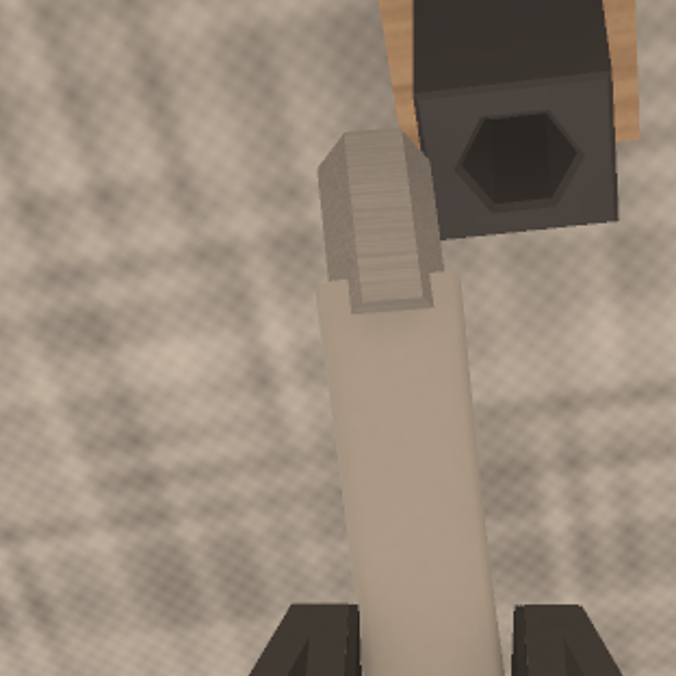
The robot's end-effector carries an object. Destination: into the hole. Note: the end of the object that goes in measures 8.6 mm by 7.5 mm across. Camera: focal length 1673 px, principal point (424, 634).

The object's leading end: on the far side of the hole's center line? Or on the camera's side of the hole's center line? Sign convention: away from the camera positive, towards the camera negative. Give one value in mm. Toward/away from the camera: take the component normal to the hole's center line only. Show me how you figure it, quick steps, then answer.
Tip at (373, 161), hole at (519, 162)
Gap along the axis ≈ 1.4 mm
Pushed straight in, it lands at (373, 150)
Its miss has a component of 15.9 px towards the camera
Scale that way ≈ 11.13 px/mm
Offset = 15.9 / 11.13 = 1.4 mm
=> -1.4
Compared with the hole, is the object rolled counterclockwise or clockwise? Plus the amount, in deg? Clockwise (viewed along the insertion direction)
7° clockwise
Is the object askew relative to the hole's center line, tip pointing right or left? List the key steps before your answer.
Tip at (373, 161)
30 mm back along its center line: (413, 507)
If it were straight, that would be at (365, 431)
The difference has a component of 42.3 px right
At about 14.86 px/mm, that's 42.3 / 14.86 = 2.8 mm
Its rear end leans asin(2.8 / 30) = 5° that way, so its tip points left
=> Left
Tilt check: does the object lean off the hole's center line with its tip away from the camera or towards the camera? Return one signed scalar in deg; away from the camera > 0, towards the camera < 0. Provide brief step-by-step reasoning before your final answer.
If it were straight, the object would be seen about 34° from end-on
It's seen about 51° from end-on
Its rear end leans 51 - 34 = 17° away from the camera, so its tip points towards the camera
=> -17
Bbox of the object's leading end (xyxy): [322, 128, 423, 192]
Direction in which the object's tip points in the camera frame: [-0.11, -0.91, 0.39]
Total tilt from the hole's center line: 18°
